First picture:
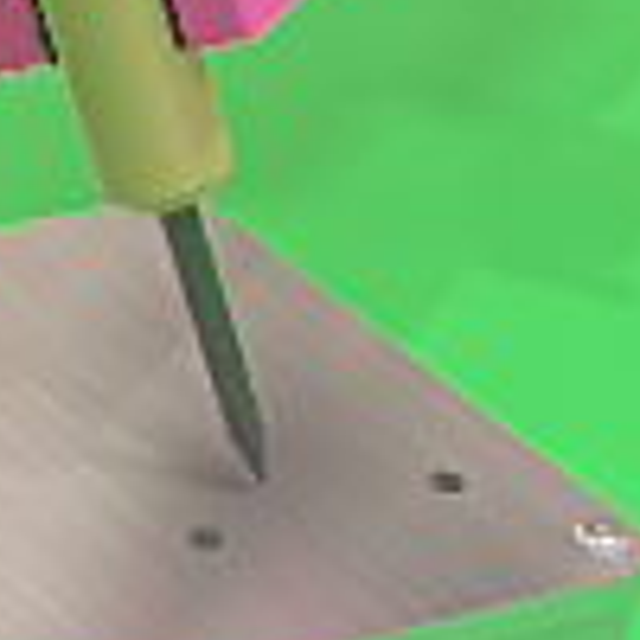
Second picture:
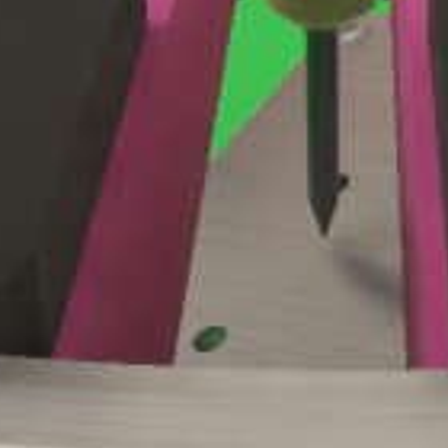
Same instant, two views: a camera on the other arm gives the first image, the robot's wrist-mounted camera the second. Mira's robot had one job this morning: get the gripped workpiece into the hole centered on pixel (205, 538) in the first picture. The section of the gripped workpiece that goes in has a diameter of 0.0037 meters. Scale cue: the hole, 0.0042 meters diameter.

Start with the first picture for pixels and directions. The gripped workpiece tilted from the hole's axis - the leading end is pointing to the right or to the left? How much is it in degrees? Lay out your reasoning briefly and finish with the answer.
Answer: Leading end at [262, 482]
30 mm back along its center line: [173, 194]
If it were straight, that would be at [291, 190]
The difference has a component of 117.9 px to the left
At about 11.04 px/mm, that's 117.9 / 11.04 = 10.7 mm
Its top leans asin(10.7 / 30) = 21° that way, so its leading end points to the right
Answer: 21 deg right

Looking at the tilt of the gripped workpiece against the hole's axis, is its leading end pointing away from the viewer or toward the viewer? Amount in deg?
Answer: 3 deg toward

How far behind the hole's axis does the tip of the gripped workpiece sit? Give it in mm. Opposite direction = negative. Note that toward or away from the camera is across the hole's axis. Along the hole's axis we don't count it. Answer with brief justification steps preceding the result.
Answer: The first picture: leading end at [262, 482], hole at [205, 538]
The second picture: leading end at [324, 235], hole at [333, 184]
Let g be the gap along the axis, d the offset away from the first picture's camera, and s the offset to the right in the first picture
s ≈ 4.8 mm
In the first picture it looks 5.8 mm out along the axis: 0.87 g + 0.49 d = 5.8
In the second picture it looks -5.0 mm out along the axis: 0.81 g - 0.58 d - 0.07 s = -5.0
Solving: g = 1.2 mm, d = 9.7 mm
Answer: 9.7

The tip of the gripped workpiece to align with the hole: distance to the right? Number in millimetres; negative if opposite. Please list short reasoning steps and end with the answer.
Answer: Leading end at [262, 482], hole at [205, 538]
Gap along the axis ≈ 1.2 mm
Pushed straight in, it lands at [261, 493]
Its miss has a component of 51.7 px to the right
Scale that way ≈ 10.67 px/mm
Offset = 51.7 / 10.67 = 4.8 mm
Answer: -4.8
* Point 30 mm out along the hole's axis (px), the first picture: [232, 242]
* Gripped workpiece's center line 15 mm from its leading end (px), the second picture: [322, 128]
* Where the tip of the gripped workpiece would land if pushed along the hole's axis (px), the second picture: [327, 242]

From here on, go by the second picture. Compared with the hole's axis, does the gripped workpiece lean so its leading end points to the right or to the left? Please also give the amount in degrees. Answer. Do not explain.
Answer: 21 deg left

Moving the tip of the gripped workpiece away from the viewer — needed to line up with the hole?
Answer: Yes

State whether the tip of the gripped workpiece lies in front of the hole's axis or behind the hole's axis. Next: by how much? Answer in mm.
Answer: 10.2 mm in front

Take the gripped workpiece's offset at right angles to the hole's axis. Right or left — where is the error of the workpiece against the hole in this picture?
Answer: Left

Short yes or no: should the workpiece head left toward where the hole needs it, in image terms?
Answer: No
